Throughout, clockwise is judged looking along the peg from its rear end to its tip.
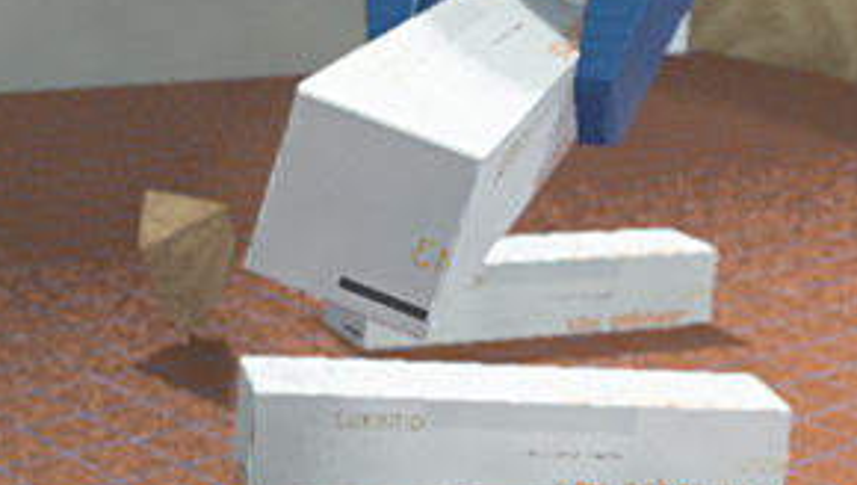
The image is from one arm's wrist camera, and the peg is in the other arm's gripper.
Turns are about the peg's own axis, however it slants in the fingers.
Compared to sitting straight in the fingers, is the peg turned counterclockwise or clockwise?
Counterclockwise
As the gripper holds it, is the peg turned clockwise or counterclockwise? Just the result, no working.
Counterclockwise
